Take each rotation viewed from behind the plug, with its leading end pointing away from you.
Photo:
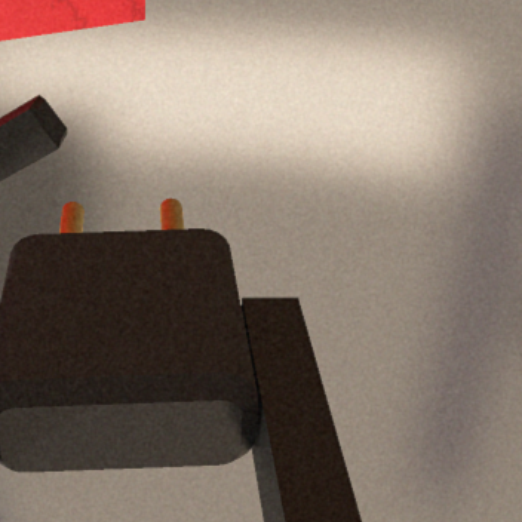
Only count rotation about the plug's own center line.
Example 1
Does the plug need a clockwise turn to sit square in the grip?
Yes
